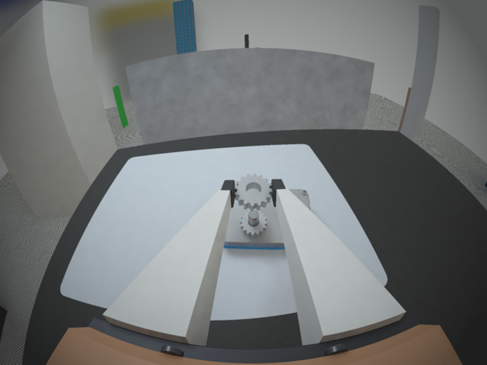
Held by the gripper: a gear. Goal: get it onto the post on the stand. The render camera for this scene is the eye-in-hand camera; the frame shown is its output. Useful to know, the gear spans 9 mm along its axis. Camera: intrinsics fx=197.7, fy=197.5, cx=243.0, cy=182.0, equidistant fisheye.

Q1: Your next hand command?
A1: Tilt the gear's back end 3° left, pivoting on its leading end. Shift the gear 1.0 mm towards the camera. Then guide it straight on.
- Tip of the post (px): [253, 214]
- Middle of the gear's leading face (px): [253, 194]
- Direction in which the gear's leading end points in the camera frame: [0.00, 0.54, 0.84]
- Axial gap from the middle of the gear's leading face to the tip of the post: 37.7 mm
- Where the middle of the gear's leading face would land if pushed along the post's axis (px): [253, 213]
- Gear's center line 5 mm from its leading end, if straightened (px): [253, 191]
